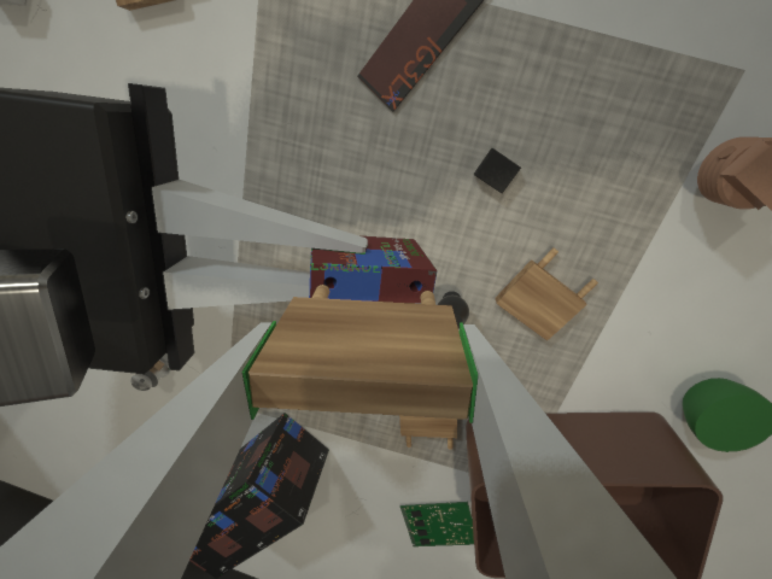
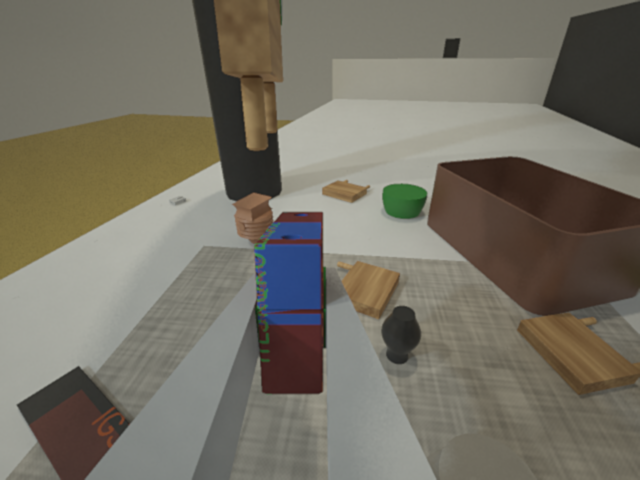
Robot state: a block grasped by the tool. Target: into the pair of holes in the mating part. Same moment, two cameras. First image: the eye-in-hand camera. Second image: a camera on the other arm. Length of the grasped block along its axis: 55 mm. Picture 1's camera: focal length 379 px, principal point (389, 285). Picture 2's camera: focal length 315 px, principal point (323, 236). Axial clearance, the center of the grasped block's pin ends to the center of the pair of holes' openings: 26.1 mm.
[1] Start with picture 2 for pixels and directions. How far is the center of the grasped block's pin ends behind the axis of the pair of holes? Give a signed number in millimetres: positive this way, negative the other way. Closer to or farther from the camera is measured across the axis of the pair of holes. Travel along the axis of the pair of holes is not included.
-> -2.8

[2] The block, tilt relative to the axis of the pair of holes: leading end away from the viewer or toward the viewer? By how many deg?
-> 11° away

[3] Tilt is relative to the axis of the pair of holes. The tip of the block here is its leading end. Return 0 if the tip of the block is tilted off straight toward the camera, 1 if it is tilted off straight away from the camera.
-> 1

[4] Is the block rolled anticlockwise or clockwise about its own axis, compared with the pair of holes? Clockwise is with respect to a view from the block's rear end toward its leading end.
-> anticlockwise

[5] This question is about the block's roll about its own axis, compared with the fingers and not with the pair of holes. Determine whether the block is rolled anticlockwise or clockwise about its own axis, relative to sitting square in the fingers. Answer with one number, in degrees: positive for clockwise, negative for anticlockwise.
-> 3

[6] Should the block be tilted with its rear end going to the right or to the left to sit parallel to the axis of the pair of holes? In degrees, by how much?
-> 1° right
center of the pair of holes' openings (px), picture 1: (374, 284)
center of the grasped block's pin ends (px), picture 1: (375, 293)
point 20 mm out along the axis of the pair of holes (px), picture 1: (381, 306)
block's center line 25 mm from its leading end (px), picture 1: (370, 329)
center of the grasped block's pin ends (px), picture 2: (265, 139)
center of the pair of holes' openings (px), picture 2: (297, 223)
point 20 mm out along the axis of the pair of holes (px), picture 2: (296, 160)
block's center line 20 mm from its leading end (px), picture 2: (259, 61)
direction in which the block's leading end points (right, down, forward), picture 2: [0.00, 0.91, 0.41]
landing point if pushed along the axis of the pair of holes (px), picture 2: (269, 226)
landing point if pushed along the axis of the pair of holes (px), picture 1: (366, 265)
